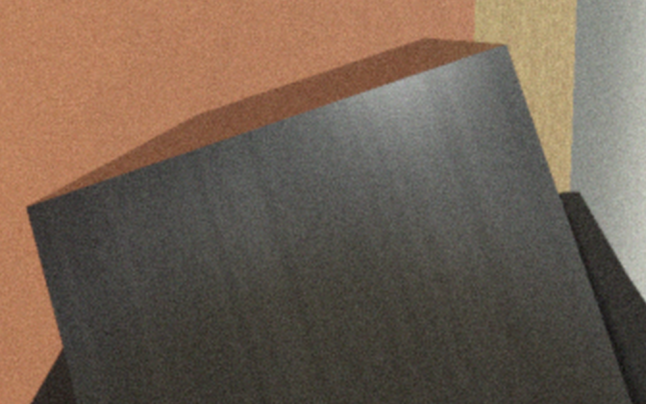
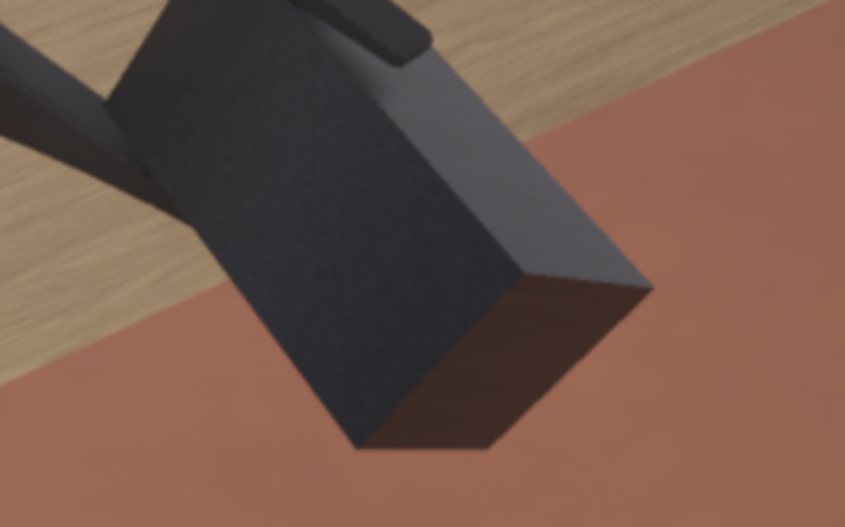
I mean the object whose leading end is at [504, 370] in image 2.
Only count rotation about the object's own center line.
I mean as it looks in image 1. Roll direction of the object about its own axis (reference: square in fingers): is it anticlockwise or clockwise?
Anticlockwise
